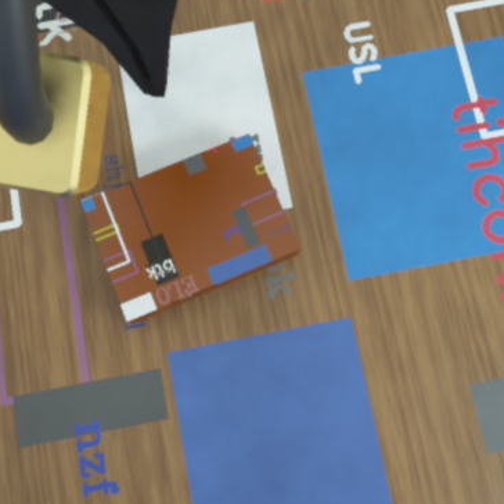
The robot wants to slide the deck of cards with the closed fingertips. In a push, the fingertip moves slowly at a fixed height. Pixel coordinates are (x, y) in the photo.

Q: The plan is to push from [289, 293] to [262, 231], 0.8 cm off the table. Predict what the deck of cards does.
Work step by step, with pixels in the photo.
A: In the photo, it goes mostly up.
The center of mass is at [191, 228].
The push's line passes right of the center of mass.
Pushing up, right of the center of mass, turns it counterclockwise.
Answer: It slides, and turns counterclockwise by about 20° (seen from above).
